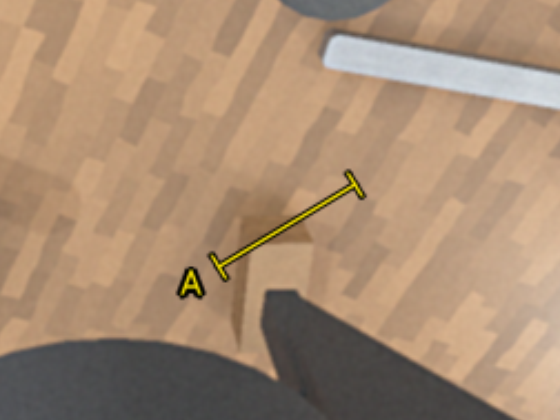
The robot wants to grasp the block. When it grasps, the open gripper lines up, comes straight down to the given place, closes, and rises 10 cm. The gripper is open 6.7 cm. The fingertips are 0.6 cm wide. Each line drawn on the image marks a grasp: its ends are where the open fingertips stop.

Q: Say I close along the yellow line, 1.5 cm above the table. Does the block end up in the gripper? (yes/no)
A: no
